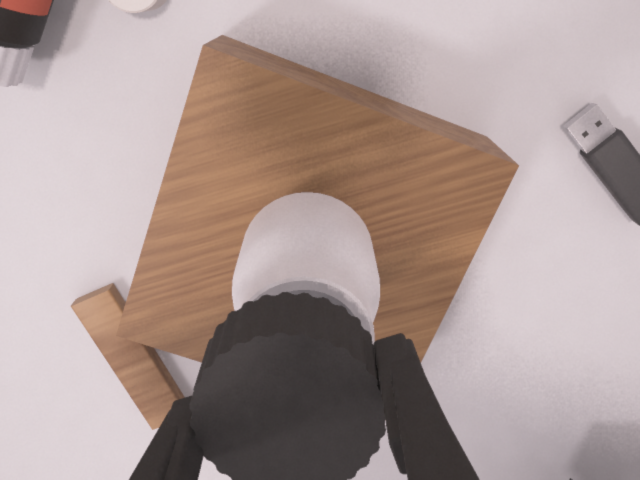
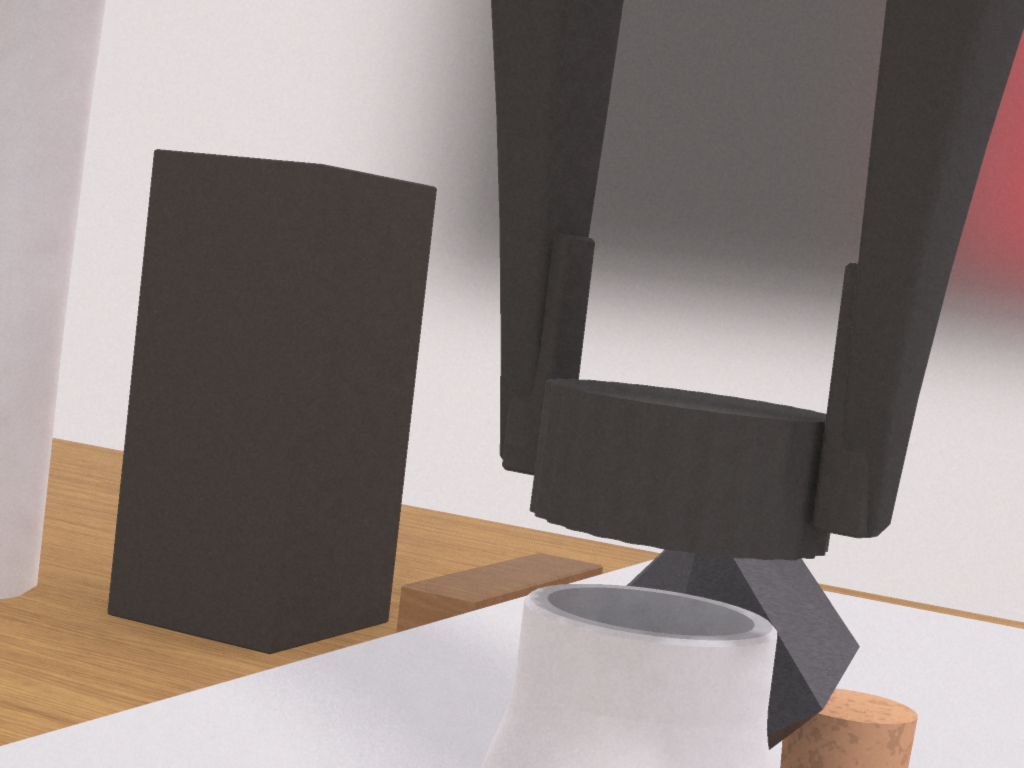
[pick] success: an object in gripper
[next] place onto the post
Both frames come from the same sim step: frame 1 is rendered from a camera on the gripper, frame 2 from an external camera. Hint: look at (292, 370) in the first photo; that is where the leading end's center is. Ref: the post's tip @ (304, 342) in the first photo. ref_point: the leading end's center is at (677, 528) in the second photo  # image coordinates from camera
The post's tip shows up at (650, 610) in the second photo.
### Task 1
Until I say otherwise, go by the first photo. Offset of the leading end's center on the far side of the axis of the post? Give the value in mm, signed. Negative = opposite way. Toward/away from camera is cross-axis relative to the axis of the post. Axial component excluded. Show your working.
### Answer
The first photo: leading end at (292, 370), post at (304, 342)
The second photo: leading end at (677, 528), post at (650, 610)
Let g be the gap along the axis, d the offset away from the first photo's camera, and s the offset to the right in the first photo
s ≈ -2.4 mm
In the first photo it looks 6.3 mm out along the axis: 0.5 g + 0.86 d + 0.01 s = 6.3
In the second photo it looks 10.8 mm out along the axis: 0.98 g + 0.12 d + 0.14 s = 10.8
Solving: g = 11.3 mm, d = 0.8 mm
So: 0.8
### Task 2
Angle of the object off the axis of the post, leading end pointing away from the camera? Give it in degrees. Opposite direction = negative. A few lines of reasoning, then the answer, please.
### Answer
If it were straight, the object would be seen about 33° from end-on
It's seen about 33° from end-on
Its tail end leans 33 - 33 = 0°
So: 0
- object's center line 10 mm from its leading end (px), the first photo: (289, 398)
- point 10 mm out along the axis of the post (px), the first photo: (303, 365)
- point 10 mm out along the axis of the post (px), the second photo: (659, 534)
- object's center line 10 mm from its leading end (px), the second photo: (687, 451)
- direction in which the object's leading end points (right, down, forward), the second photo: [-0.13, 0.99, 0.07]
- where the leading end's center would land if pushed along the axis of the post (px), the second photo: (666, 614)
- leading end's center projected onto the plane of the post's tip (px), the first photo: (293, 344)
